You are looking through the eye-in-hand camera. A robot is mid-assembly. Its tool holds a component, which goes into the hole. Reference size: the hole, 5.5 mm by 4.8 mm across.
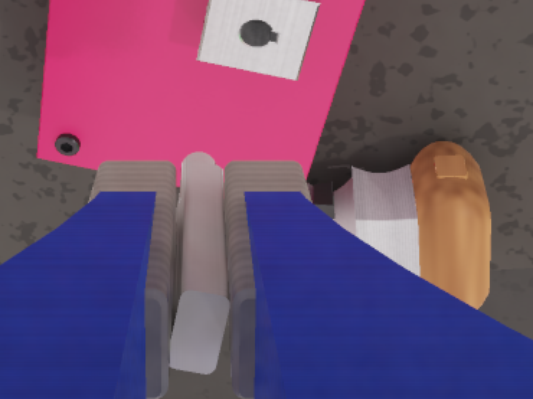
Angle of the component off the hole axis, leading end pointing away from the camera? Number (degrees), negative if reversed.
20
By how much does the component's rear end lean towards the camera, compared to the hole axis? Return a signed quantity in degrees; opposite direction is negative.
20
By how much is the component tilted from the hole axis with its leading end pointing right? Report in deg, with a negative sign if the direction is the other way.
-4
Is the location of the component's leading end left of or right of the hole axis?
left
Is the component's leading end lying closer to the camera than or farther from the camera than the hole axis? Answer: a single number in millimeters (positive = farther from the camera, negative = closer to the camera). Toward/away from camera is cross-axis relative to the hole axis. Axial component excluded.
1.2
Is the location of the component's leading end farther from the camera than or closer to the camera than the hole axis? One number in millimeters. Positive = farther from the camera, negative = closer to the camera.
1.2
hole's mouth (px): (256, 34)
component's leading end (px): (198, 167)
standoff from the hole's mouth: 27.2 mm
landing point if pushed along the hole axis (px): (219, 36)
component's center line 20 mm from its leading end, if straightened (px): (176, 312)
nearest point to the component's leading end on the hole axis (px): (244, 166)
